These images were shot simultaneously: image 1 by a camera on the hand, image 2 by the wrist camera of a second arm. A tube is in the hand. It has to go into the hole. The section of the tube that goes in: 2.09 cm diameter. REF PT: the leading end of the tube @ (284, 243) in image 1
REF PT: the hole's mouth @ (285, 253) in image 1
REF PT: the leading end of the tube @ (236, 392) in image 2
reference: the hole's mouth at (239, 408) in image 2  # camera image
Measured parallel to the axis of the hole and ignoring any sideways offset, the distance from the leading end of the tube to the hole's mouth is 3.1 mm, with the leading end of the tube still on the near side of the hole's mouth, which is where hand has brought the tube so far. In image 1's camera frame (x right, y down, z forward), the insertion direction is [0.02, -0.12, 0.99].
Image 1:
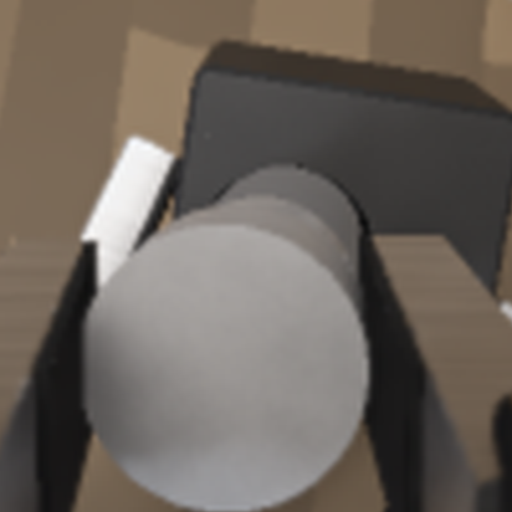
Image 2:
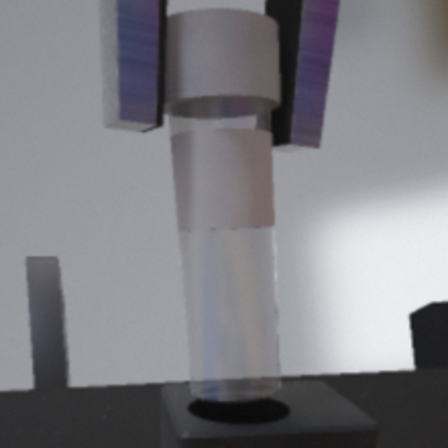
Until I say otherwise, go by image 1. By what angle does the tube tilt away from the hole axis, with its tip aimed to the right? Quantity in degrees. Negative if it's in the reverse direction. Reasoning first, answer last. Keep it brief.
Tip at (284, 243)
50 mm back along its center line: (249, 315)
If it were straight, that would be at (285, 339)
The difference has a component of 36.0 px to the left
At about 9.85 px/mm, that's 36.0 / 9.85 = 3.7 mm
Its back end leans asin(3.7 / 50) = 4° that way, so its tip points to the right
Answer: 4

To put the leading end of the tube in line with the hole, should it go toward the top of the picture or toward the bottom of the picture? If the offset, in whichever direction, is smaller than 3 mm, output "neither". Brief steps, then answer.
Tip at (284, 243), hole at (285, 253)
Gap along the axis ≈ 3.1 mm
Pushed straight in, it lands at (284, 238)
Its miss has a component of 14.6 px toward the top of the picture
Scale that way ≈ 7.24 px/mm
Offset = 14.6 / 7.24 = 2.0 mm
Answer: neither

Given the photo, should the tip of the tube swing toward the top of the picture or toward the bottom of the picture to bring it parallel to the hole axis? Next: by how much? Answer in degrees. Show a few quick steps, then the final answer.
Tip at (284, 243)
50 mm back along its center line: (249, 315)
If it were straight, that would be at (285, 339)
The difference has a component of 23.6 px toward the top of the picture
At about 9.62 px/mm, that's 23.6 / 9.62 = 2.5 mm
Its back end leans asin(2.5 / 50) = 3° that way, so its tip points toward the bottom of the picture
Answer: 3 degrees up
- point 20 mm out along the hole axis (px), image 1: (285, 286)
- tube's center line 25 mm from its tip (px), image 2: (229, 284)
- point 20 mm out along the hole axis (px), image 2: (241, 322)
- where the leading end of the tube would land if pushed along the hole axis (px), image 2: (235, 405)
